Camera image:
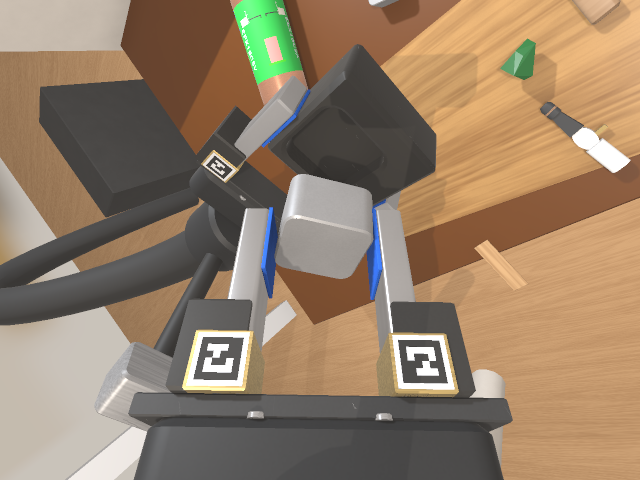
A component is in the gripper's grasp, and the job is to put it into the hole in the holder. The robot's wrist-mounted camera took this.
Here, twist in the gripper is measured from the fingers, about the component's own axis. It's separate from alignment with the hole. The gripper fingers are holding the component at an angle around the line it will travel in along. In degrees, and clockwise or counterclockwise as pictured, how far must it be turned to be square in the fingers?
14 degrees, counterclockwise

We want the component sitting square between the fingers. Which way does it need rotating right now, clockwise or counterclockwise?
It needs rotating counterclockwise, by 14°.

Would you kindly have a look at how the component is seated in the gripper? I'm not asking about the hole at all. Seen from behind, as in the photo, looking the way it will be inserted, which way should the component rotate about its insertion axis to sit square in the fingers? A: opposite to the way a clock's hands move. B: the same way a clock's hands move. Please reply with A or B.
A

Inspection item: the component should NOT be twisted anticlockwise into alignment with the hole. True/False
True

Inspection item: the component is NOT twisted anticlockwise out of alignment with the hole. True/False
False

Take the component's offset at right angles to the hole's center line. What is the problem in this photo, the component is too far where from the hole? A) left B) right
B

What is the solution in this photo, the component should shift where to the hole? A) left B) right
A

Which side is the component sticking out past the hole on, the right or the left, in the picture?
right

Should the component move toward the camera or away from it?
toward

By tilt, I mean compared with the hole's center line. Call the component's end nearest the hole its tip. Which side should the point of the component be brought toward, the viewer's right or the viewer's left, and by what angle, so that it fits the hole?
The viewer's right, 9°

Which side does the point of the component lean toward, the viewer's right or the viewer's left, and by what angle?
The viewer's left, 9°
